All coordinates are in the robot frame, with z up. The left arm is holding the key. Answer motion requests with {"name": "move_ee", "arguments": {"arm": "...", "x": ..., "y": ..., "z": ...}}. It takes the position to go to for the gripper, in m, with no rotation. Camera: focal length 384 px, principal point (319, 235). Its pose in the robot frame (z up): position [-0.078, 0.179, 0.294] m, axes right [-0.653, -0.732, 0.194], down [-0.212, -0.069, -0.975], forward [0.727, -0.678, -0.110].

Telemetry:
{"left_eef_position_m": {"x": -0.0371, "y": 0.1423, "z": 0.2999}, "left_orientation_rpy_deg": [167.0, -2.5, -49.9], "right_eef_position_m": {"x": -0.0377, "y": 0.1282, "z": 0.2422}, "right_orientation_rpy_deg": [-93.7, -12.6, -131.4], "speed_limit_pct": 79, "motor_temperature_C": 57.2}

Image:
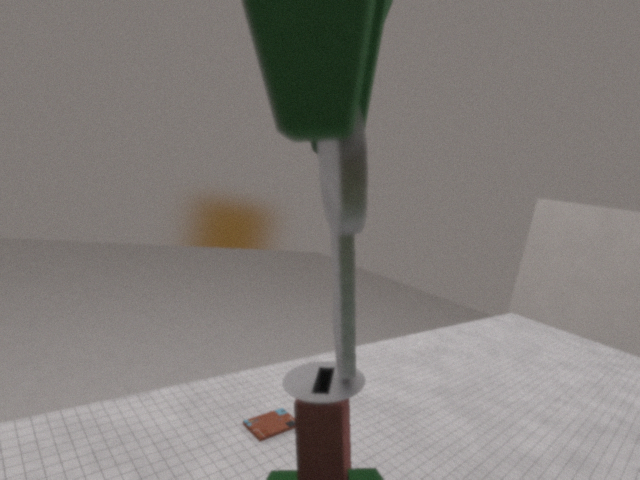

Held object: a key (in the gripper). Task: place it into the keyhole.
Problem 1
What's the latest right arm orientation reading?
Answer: [-93.7, -12.6, -131.4]

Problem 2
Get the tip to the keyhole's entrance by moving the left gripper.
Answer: {"name": "move_ee", "arguments": {"arm": "left", "x": -0.0357, "y": 0.1458, "z": 0.2984}}
